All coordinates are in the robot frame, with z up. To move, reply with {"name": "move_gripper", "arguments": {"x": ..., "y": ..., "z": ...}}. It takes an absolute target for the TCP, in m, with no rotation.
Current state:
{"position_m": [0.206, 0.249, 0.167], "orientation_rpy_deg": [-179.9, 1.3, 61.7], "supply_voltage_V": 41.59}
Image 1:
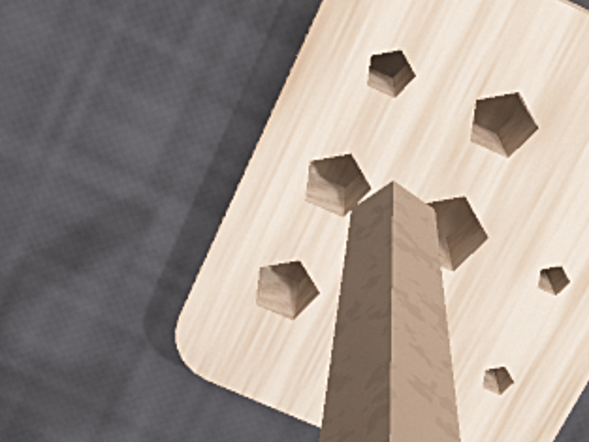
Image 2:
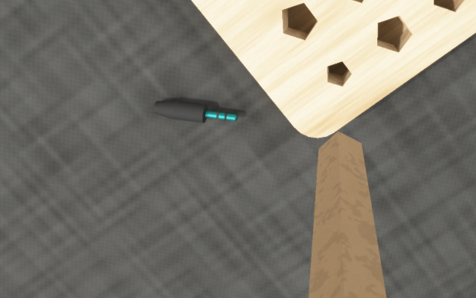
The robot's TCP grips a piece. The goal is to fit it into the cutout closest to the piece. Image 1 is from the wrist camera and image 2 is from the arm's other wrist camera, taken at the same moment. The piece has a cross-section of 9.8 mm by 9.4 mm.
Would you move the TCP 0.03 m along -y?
{"name": "move_gripper", "arguments": {"x": 0.206, "y": 0.219, "z": 0.167}}

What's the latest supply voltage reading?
41.59 V
